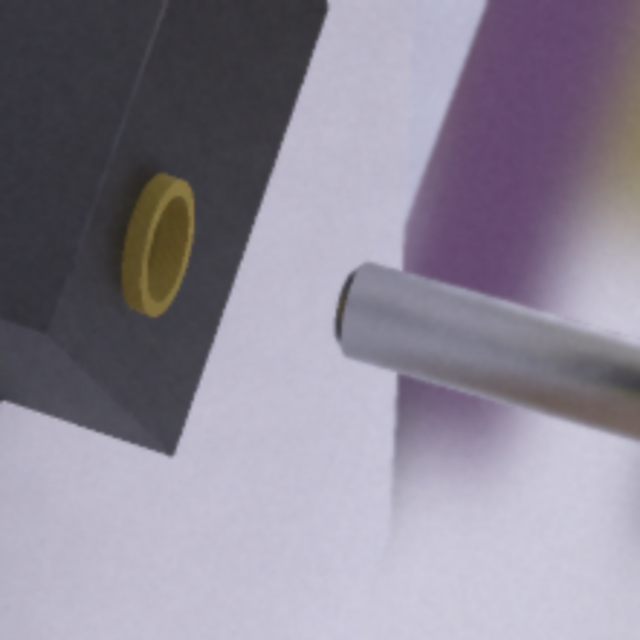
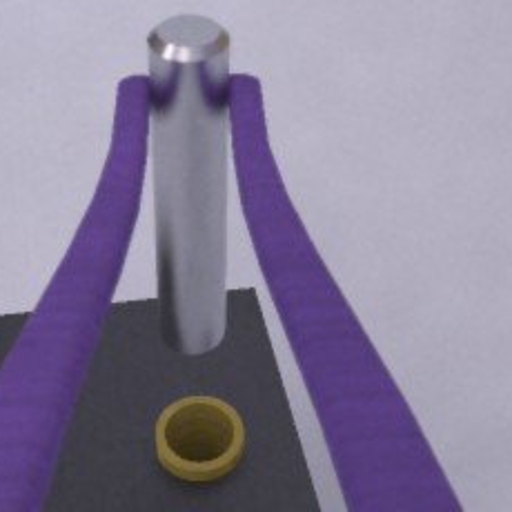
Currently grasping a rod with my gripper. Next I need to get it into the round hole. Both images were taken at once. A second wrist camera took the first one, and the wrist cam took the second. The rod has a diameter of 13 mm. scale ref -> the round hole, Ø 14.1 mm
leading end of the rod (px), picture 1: (347, 307)
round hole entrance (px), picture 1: (168, 250)
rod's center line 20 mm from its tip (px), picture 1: (487, 347)
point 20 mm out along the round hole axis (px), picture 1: (312, 300)
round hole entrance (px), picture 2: (199, 431)
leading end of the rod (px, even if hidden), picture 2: (192, 331)
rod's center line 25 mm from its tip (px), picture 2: (190, 235)
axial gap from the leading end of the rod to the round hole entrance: 25 mm
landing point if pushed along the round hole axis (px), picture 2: (193, 426)
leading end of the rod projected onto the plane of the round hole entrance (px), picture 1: (173, 246)
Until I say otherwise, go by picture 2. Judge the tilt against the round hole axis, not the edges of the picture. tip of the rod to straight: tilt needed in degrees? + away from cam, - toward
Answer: -7°
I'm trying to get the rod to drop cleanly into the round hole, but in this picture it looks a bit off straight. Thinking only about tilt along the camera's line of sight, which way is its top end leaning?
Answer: Toward the camera
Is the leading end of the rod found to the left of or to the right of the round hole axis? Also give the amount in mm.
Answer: 1 mm left
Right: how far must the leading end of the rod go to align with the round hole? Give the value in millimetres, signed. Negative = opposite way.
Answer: 1
